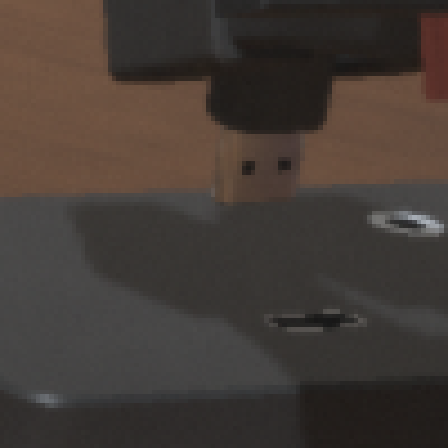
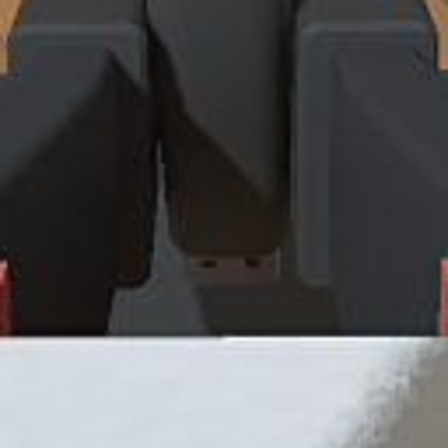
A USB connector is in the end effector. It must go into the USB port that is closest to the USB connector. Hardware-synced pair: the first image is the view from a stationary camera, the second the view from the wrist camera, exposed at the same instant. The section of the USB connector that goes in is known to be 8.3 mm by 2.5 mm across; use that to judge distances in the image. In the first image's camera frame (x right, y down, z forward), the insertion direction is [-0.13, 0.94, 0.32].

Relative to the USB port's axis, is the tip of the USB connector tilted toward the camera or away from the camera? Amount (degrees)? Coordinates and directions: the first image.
Away, 2°

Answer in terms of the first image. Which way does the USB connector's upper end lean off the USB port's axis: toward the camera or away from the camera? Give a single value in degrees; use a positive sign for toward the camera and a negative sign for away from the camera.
2

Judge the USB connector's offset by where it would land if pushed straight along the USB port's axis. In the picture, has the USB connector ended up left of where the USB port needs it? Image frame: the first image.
Yes

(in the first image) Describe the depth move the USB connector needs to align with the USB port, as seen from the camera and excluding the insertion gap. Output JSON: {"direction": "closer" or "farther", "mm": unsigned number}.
{"direction": "farther", "mm": 4.8}

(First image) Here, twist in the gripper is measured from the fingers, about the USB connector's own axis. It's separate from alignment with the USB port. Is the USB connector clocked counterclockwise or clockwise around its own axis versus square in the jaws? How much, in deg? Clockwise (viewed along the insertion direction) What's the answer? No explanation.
0°

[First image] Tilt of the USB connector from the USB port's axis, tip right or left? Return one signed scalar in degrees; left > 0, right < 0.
0
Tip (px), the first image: [252, 198]
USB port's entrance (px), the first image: [315, 321]
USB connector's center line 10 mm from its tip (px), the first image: [270, 86]
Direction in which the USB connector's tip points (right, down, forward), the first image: [-0.11, 0.93, 0.36]
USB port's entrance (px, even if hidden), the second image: [325, 355]
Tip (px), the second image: [232, 274]
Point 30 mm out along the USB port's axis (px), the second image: [339, 130]
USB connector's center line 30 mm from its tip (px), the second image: [219, 31]
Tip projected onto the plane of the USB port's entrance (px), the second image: [232, 351]
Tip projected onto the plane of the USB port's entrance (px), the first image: [231, 323]
